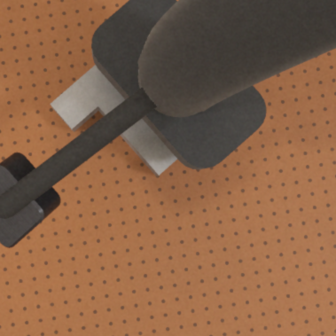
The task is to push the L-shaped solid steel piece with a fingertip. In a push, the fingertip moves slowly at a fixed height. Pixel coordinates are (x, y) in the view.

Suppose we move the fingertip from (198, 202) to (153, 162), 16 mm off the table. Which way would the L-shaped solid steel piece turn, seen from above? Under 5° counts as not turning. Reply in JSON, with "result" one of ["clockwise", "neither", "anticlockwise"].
{"result": "neither"}
